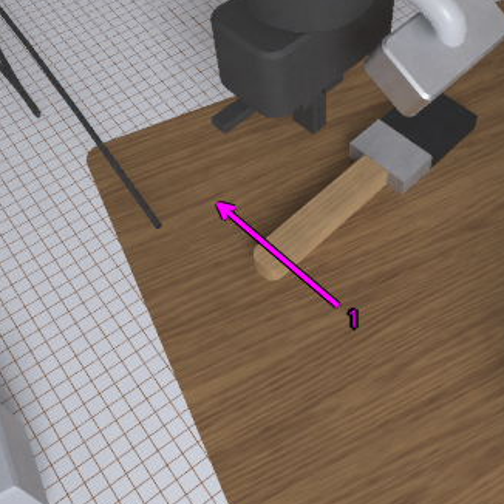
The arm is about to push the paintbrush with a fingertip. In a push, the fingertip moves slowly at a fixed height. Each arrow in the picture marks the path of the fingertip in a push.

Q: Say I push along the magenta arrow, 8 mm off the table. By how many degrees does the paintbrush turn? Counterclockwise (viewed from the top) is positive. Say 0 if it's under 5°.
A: -30
